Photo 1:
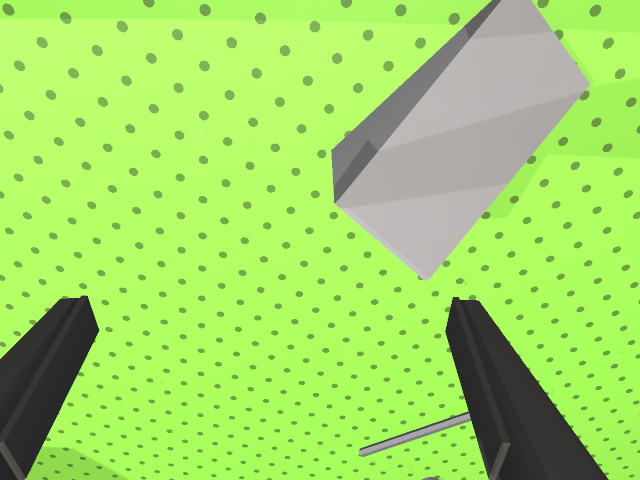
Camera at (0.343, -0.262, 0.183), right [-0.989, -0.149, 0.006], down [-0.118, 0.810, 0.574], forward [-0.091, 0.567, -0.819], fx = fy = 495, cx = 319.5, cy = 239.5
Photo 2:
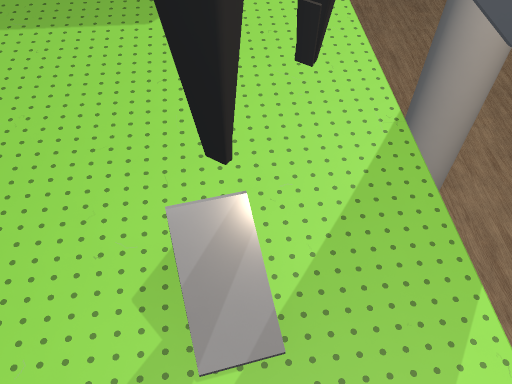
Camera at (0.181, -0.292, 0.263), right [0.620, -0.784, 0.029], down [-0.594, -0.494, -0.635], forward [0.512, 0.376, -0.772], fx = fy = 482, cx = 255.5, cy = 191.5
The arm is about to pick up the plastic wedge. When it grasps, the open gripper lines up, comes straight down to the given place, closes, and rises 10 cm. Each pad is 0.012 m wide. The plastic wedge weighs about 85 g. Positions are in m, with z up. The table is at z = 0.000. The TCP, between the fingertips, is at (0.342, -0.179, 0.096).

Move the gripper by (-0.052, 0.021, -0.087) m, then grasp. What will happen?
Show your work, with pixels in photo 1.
Open fingertips: (305, 217) and (508, 218)
Their height above the table: 0.009 m
Way in: clear.
The fingers overlap it by 0.033 m from their tips.
They meet a corner or a slope.
That's too steep for friction to hold.
Answer: It slips out as the fingers close.

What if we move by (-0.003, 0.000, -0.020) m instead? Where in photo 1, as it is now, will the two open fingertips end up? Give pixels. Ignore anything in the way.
(131, 263) and (442, 265)

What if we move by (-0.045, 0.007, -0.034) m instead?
(284, 267) and (555, 269)

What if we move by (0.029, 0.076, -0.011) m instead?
(41, 444) and (292, 444)
